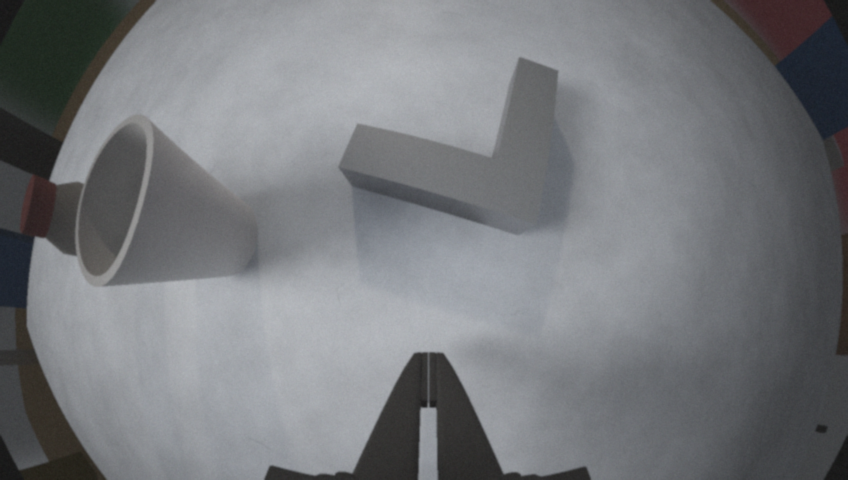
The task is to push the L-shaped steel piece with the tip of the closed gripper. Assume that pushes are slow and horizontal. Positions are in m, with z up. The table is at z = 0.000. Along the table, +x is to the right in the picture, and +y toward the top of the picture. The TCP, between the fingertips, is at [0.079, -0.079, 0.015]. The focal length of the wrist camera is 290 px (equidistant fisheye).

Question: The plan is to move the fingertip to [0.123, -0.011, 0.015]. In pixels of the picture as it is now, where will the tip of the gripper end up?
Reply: [528, 192]

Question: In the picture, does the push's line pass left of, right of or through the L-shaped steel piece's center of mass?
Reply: Right of it

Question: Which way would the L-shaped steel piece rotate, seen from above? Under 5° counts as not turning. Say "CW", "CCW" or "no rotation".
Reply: CCW

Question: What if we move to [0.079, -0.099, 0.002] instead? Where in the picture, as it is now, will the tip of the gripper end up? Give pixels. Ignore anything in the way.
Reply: [428, 391]
